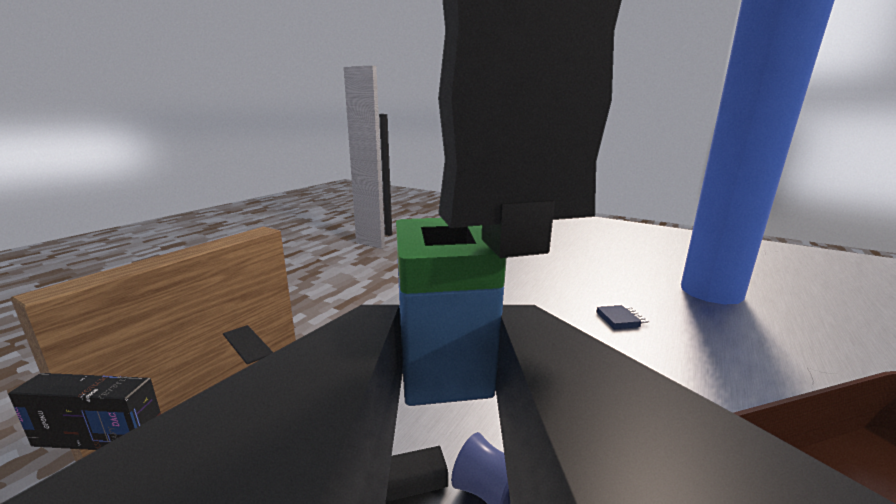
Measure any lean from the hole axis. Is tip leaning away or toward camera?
toward

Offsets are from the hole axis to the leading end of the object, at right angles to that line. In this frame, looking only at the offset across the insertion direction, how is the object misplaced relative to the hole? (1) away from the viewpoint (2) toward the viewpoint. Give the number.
2

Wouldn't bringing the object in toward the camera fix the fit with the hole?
No

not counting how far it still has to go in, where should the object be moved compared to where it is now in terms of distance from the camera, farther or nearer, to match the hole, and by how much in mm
farther, 6 mm

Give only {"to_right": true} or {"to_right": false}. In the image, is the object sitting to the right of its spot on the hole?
{"to_right": true}

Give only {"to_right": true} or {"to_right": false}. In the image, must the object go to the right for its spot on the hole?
{"to_right": false}

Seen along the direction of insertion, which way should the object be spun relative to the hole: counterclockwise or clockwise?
It should be spun clockwise.

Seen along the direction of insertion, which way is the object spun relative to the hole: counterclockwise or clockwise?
It's spun counterclockwise.
